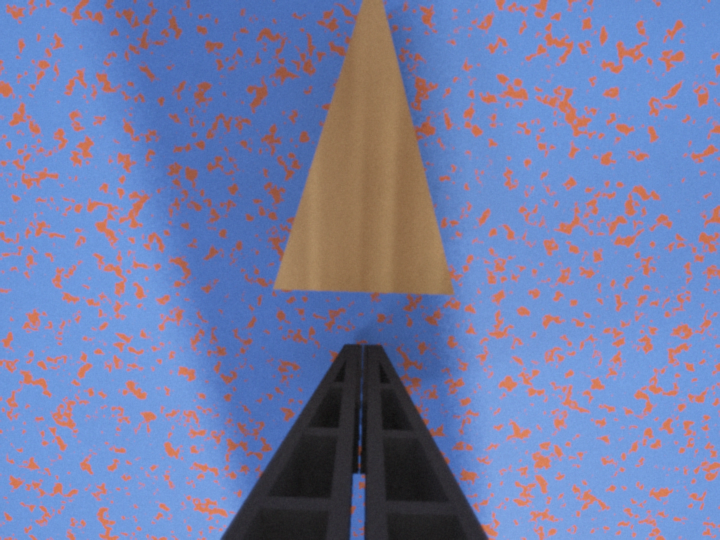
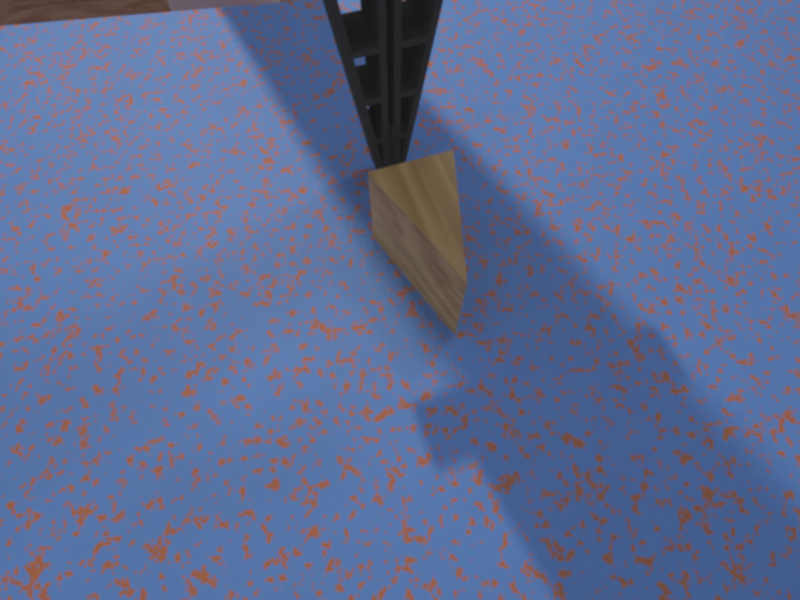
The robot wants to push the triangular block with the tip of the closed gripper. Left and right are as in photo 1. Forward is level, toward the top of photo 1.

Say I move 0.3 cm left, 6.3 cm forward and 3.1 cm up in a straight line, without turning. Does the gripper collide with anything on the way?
Yes.
